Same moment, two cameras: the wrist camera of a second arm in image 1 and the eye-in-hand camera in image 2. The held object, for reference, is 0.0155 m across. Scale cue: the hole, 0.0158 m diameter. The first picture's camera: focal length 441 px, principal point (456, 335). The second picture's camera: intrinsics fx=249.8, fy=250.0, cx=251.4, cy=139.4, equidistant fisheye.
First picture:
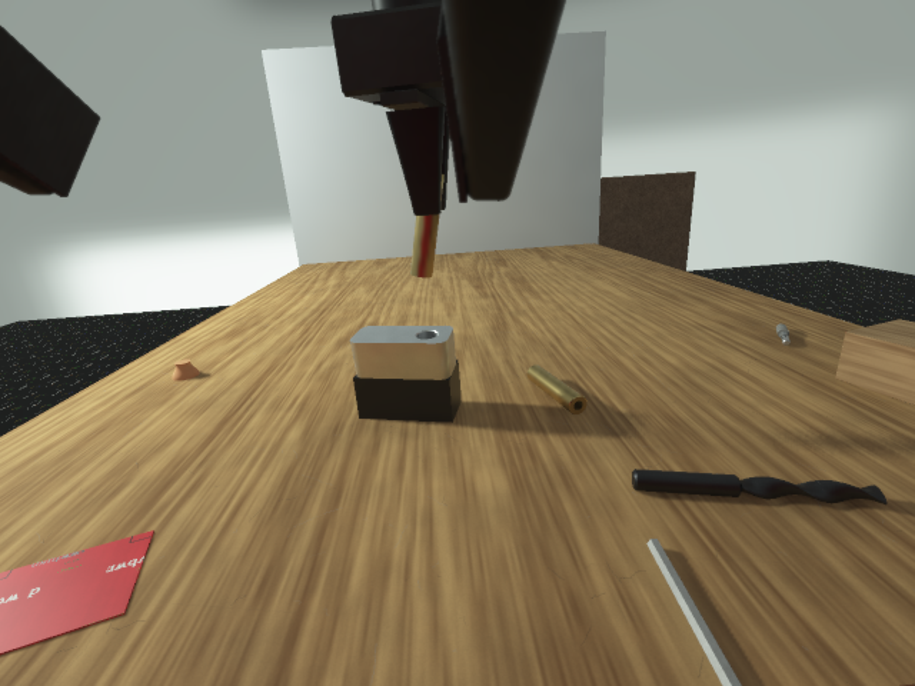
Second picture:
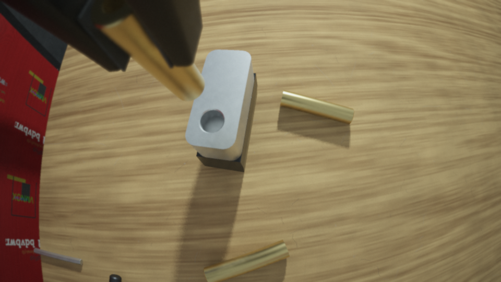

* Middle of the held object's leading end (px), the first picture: (421, 274)
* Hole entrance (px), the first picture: (426, 334)
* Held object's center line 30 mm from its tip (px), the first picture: (426, 231)
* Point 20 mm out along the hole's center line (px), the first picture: (423, 309)
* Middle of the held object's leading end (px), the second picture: (189, 85)
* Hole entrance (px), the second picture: (211, 120)
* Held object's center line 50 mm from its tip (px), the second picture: (143, 33)
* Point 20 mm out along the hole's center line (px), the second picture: (203, 106)
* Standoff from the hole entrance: 45.3 mm
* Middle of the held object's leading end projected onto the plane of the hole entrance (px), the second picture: (211, 122)
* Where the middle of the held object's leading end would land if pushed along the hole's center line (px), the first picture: (428, 334)
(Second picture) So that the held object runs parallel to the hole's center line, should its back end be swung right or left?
Left
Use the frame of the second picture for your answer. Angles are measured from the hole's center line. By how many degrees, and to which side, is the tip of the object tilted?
2° to the left
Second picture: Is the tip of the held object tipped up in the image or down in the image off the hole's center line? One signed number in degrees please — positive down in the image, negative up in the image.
-12
